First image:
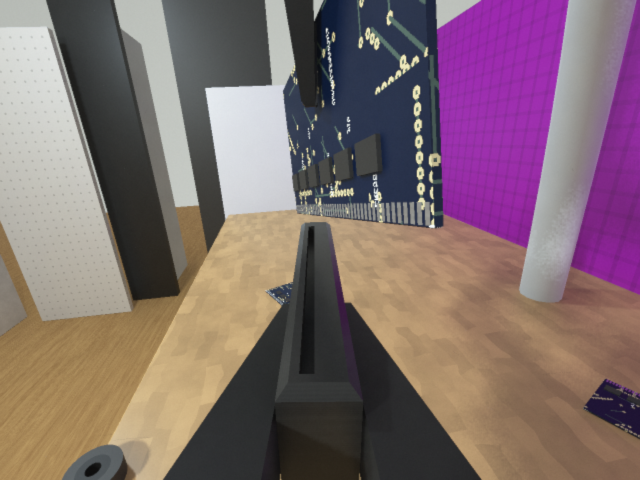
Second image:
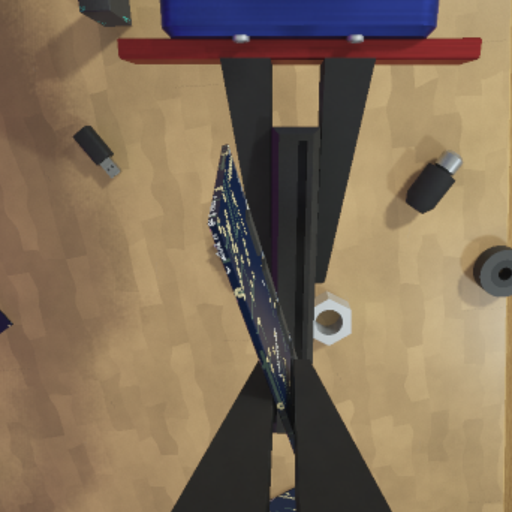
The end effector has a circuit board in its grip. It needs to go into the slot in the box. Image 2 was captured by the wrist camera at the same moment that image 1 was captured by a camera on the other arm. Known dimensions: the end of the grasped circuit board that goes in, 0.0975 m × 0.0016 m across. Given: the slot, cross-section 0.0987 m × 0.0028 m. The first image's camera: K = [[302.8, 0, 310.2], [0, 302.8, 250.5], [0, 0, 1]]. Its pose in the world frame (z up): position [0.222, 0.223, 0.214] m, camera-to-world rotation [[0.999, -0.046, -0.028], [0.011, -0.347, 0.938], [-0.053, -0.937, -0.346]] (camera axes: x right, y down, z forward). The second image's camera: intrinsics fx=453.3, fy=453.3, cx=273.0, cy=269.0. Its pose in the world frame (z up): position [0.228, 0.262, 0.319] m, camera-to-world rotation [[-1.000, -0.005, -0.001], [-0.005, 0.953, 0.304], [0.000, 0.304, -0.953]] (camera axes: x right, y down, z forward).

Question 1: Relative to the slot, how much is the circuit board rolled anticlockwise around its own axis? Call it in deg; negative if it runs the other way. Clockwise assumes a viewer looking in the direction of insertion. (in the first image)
16

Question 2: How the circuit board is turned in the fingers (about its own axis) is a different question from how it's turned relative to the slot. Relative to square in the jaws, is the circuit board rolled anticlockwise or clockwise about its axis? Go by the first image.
Anticlockwise

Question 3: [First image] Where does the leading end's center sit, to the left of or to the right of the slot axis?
Right

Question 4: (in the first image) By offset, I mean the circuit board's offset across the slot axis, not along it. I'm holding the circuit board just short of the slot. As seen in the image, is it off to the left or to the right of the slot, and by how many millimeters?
To the right, 7.5 mm

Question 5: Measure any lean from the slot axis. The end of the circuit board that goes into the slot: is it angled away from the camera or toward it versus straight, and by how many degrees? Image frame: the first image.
Toward the camera, 10°

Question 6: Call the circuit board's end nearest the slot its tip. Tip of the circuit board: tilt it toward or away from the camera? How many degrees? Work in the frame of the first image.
Away, 10°

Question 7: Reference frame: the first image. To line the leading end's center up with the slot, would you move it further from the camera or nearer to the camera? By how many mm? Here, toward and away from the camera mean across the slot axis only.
3.1 mm further

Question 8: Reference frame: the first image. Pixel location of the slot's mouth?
(310, 266)

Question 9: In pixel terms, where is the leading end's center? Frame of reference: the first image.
(333, 217)

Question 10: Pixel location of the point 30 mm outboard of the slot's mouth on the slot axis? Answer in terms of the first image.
(307, 173)

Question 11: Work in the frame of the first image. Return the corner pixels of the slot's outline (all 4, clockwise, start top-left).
(308, 227), (314, 226), (314, 368), (299, 368)

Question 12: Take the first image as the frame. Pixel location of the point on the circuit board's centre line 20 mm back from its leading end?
(326, 148)

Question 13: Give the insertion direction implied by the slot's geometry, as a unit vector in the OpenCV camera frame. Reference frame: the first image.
[0.02, 0.94, 0.35]

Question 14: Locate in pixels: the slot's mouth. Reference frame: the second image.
(299, 291)

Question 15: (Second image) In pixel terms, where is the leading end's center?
(276, 301)

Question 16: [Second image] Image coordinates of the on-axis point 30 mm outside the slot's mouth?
(302, 329)

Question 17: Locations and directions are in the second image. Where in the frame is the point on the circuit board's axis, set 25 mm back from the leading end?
(282, 354)

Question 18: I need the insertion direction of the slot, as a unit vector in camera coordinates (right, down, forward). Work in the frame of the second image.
[0.03, -0.30, 0.95]

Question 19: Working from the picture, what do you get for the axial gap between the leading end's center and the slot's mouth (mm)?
17.4

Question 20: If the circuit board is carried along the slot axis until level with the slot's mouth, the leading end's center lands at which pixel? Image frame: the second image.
(277, 282)

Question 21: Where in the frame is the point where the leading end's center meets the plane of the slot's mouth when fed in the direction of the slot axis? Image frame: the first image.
(333, 269)

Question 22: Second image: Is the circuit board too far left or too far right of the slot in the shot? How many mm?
Left, 7.4 mm

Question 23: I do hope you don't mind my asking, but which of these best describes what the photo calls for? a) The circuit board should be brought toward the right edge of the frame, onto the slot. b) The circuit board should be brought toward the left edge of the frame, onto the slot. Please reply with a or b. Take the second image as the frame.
a
